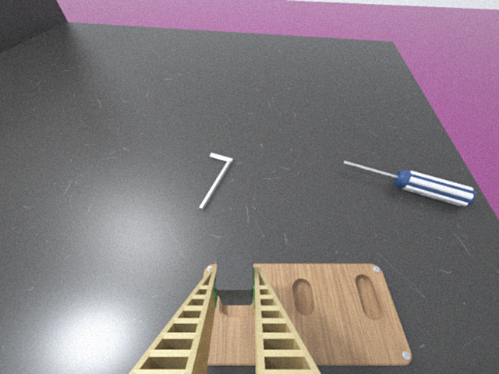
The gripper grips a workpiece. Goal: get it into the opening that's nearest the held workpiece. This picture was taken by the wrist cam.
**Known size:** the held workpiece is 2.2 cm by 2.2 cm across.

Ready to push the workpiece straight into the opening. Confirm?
Yes. It's lined up and straight, so push it straight in.
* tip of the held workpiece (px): (237, 288)
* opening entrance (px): (238, 296)
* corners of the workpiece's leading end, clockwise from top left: (223, 273), (252, 273), (252, 305), (221, 305)
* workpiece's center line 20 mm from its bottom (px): (236, 280)
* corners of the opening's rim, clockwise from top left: (223, 279), (254, 279), (255, 314), (220, 314)
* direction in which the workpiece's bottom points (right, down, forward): [0.00, 0.62, 0.78]
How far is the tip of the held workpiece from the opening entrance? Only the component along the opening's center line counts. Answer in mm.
Hard to tell from nearly end-on: about 25 to 47 mm. A look from the side would settle it.
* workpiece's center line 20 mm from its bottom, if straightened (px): (236, 280)
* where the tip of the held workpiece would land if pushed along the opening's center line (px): (238, 297)
